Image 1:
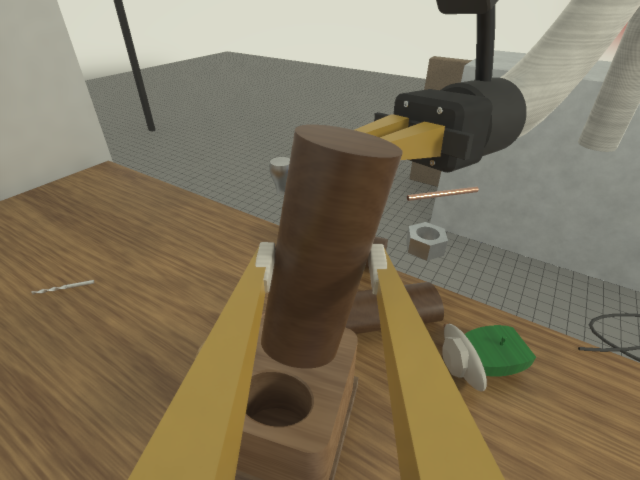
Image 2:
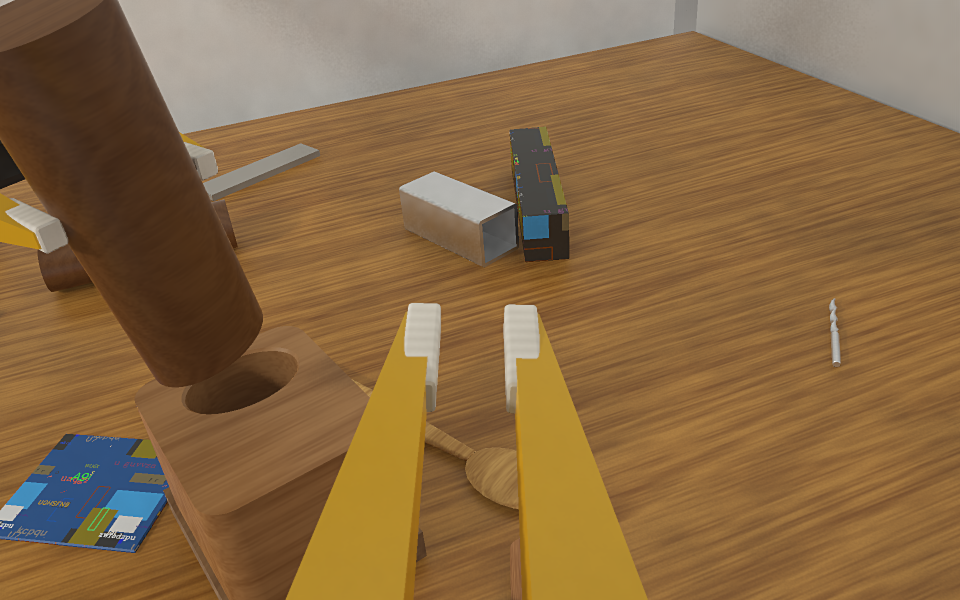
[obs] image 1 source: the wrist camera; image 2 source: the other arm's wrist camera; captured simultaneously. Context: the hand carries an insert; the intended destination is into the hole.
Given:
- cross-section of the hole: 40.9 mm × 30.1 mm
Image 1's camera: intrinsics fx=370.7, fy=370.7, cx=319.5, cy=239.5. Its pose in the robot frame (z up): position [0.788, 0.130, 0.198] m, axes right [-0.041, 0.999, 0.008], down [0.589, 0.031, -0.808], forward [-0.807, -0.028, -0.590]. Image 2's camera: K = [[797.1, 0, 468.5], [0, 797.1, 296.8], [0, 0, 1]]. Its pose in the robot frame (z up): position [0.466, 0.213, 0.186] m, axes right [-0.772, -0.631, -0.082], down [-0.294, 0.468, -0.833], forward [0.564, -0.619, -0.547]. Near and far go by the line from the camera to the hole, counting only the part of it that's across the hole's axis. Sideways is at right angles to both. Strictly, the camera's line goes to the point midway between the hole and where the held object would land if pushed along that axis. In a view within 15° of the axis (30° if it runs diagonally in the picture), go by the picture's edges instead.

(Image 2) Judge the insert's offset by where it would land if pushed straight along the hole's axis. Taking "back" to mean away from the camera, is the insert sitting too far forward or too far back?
too far forward
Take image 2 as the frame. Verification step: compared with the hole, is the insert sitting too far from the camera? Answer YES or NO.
NO
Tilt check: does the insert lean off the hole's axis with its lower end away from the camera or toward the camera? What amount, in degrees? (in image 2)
Away, 8°
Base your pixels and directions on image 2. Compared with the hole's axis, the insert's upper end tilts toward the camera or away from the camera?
Toward
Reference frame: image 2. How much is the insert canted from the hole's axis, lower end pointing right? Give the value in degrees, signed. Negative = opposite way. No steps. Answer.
+8
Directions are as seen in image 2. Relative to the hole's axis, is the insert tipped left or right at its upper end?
Left
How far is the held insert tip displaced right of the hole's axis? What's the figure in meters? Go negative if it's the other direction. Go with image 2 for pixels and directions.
-0.006
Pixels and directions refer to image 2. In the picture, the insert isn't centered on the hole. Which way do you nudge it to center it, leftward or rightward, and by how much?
Rightward, 6 mm
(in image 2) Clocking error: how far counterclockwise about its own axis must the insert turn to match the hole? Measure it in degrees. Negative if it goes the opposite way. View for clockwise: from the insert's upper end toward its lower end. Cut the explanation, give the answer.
-17
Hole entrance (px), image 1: (274, 396)
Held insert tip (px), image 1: (299, 344)
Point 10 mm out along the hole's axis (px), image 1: (273, 385)
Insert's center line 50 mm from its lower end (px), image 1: (318, 267)
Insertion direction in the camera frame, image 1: [-0.01, 0.81, 0.59]
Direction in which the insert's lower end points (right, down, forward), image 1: [-0.19, 0.83, 0.53]
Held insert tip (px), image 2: (209, 341)
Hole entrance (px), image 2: (241, 379)
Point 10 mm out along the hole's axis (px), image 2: (235, 356)
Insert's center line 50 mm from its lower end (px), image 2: (141, 218)
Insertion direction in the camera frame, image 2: [0.08, 0.83, 0.55]
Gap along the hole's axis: 0.029 m
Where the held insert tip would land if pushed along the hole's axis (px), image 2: (231, 411)
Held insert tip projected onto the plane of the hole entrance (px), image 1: (300, 378)
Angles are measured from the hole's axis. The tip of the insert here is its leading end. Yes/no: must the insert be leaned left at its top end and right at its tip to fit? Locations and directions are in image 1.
yes
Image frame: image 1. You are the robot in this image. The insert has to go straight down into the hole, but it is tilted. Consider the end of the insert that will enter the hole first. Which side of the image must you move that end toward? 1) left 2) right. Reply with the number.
2
